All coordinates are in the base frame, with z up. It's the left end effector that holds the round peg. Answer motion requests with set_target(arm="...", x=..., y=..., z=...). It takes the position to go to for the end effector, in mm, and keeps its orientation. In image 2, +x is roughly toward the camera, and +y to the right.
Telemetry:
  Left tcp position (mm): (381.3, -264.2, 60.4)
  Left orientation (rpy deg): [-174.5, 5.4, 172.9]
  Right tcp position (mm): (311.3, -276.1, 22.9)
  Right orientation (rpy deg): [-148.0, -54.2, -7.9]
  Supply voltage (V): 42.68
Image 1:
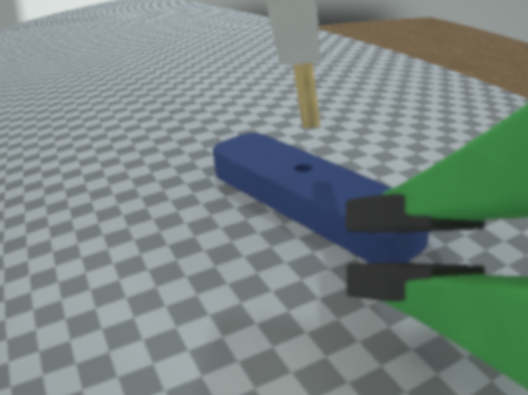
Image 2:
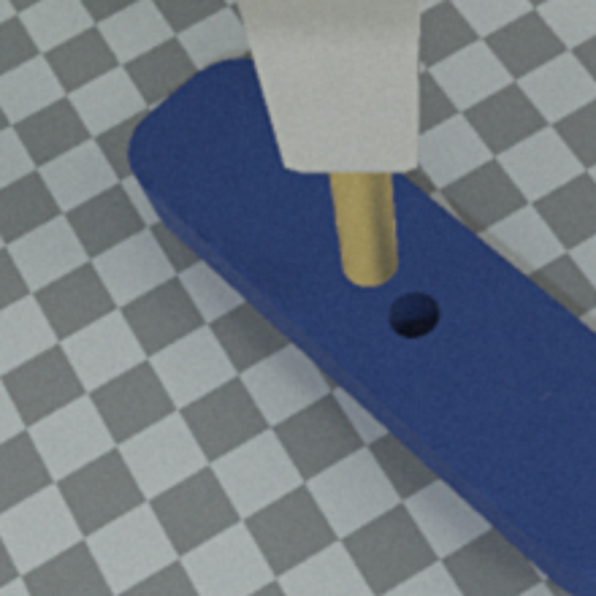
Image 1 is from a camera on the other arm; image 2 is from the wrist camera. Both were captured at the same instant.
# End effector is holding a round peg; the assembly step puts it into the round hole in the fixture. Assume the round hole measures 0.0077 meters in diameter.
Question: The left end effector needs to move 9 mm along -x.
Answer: set_target(arm="left", x=372.3, y=-264.2, z=60.4)

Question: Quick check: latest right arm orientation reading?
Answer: [-148.0, -54.2, -7.9]

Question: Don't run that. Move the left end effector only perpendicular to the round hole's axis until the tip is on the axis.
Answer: set_target(arm="left", x=379.9, y=-260.6, z=60.4)
